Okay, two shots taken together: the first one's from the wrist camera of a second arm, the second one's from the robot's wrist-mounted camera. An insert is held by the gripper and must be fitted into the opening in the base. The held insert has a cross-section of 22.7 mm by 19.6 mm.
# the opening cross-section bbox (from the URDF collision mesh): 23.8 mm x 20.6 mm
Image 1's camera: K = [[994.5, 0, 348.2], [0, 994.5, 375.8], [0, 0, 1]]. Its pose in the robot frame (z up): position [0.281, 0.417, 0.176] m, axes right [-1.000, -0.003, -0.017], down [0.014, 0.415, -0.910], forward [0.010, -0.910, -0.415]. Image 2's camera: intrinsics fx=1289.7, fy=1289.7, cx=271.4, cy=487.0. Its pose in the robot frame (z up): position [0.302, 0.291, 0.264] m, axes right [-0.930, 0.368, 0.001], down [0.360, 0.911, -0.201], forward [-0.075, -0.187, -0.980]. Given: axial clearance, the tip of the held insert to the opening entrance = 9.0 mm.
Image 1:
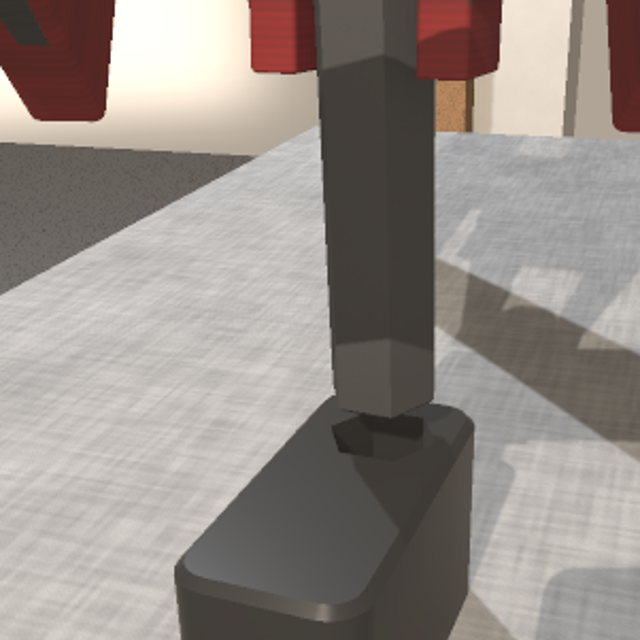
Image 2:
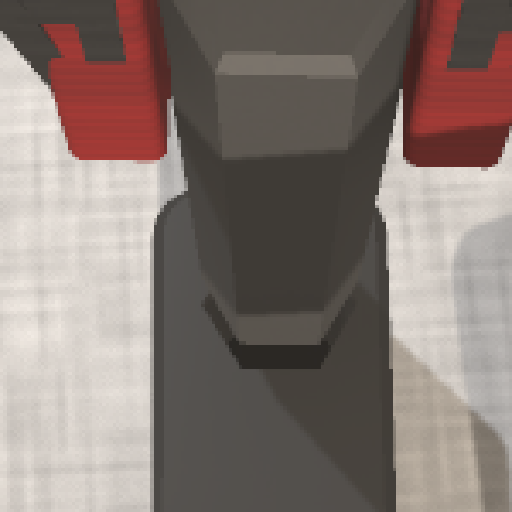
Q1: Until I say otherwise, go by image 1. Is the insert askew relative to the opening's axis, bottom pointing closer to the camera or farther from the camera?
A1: Farther
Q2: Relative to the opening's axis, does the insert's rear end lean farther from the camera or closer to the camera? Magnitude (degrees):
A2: Closer, 3 degrees
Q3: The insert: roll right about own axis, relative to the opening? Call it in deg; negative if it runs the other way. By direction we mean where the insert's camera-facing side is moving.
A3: -2
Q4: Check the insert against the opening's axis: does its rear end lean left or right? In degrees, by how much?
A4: Left, 1 degree
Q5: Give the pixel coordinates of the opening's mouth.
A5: (382, 434)
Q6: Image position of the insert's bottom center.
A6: (382, 395)
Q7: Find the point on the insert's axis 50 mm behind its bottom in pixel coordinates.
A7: (376, 160)
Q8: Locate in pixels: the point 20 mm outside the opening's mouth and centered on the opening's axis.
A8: (382, 347)
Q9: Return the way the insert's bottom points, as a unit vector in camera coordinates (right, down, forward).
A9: [0.04, 0.89, 0.46]
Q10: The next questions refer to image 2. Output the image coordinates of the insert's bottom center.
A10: (280, 280)
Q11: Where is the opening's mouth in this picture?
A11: (279, 303)
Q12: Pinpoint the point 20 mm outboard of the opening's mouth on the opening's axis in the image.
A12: (280, 253)
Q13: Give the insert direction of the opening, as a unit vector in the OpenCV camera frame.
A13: [0.00, 0.20, 0.98]
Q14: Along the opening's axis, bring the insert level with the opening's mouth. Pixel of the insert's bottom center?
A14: (279, 302)
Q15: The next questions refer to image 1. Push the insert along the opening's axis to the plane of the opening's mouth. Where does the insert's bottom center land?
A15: (382, 434)
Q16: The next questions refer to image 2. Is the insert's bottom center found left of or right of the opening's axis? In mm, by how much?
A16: 0.0 mm
